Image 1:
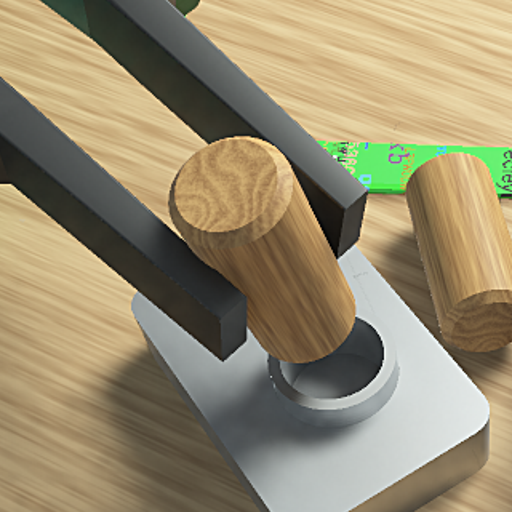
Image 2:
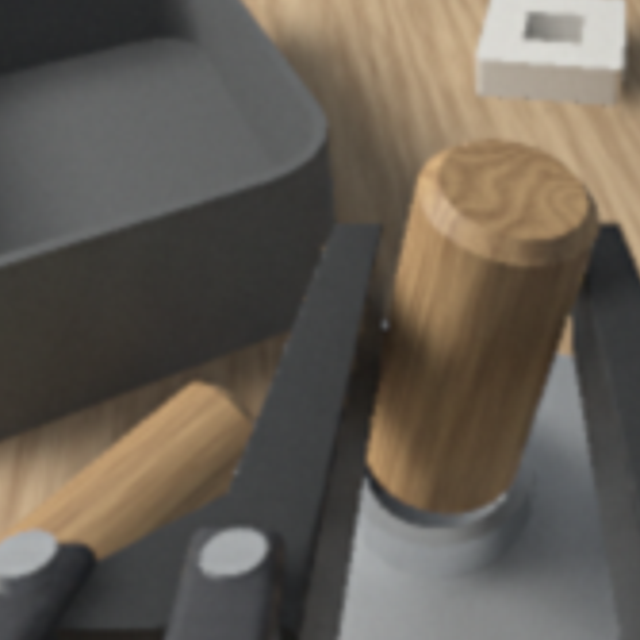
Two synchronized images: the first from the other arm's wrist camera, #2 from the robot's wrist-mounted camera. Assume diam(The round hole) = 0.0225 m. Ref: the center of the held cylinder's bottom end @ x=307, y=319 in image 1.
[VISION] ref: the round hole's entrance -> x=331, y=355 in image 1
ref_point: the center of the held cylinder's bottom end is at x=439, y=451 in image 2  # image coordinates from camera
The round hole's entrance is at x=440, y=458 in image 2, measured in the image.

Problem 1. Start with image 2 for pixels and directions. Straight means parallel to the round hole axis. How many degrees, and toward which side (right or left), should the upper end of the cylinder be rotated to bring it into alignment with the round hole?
11.8° to the left
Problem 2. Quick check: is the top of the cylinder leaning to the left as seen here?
No.
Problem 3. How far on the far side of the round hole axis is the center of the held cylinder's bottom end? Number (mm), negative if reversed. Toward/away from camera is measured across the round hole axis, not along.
-5.3
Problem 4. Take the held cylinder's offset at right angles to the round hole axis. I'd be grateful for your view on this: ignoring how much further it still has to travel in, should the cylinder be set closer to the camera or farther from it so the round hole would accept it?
farther
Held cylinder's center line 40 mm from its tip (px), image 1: x=240, y=208
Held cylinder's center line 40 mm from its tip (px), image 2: x=500, y=230
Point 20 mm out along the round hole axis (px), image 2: x=437, y=361
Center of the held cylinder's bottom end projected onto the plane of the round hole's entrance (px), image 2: x=441, y=490
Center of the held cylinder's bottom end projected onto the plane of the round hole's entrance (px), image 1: x=313, y=343
